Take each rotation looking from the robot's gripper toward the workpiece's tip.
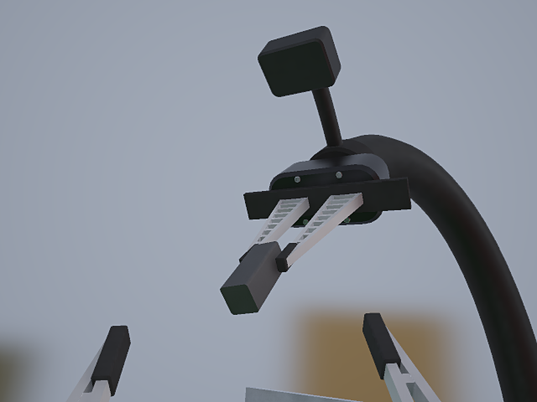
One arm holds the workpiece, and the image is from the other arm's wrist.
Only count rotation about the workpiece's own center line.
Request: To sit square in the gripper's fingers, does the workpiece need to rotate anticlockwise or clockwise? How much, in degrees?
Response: 8.4° anticlockwise

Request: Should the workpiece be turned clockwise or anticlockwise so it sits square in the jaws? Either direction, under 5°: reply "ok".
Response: anticlockwise
